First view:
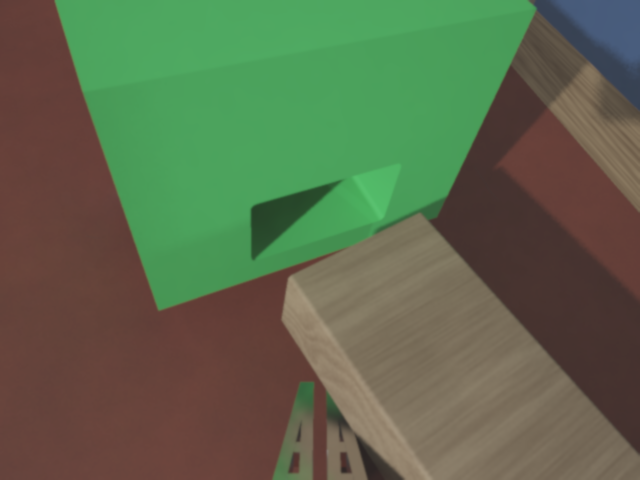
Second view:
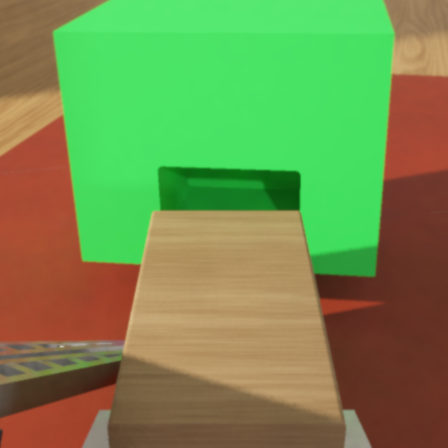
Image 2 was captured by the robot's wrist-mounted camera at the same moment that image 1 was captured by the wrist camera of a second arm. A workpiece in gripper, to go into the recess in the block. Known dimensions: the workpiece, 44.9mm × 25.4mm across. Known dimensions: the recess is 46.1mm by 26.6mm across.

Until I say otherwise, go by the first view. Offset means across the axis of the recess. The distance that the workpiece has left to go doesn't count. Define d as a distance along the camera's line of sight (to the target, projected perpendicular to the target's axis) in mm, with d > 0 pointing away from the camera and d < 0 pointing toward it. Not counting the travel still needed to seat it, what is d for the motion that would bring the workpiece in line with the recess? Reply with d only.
-6
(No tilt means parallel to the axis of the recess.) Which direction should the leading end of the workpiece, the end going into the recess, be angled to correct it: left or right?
right
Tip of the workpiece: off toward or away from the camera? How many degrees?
Toward, 4°
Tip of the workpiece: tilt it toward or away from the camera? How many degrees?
Away, 4°
